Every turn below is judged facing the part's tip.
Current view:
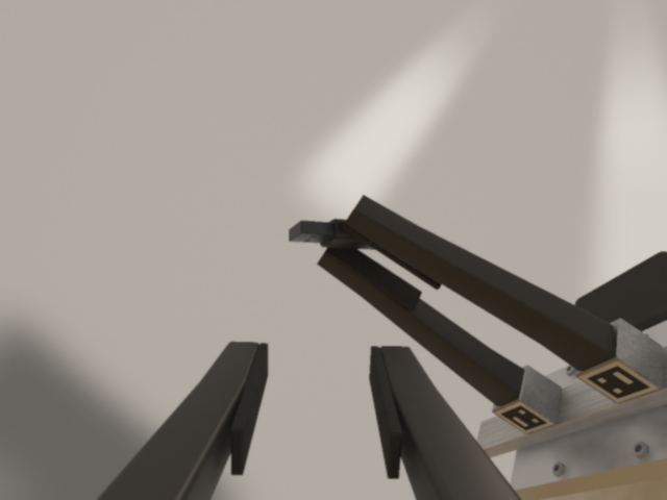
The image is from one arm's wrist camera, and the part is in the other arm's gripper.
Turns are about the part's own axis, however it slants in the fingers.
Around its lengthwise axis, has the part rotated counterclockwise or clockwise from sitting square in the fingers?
Clockwise
